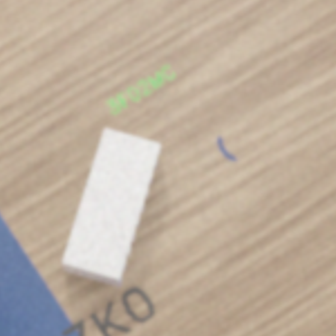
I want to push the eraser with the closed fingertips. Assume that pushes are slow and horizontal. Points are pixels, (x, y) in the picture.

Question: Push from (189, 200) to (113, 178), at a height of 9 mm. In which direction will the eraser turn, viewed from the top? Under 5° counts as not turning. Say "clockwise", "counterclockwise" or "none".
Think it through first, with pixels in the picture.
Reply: In the picture, it goes mostly left.
The center of mass is at (112, 207).
The push's line passes above the center of mass.
Pushing left, above the center of mass, turns it counterclockwise.
Answer: counterclockwise
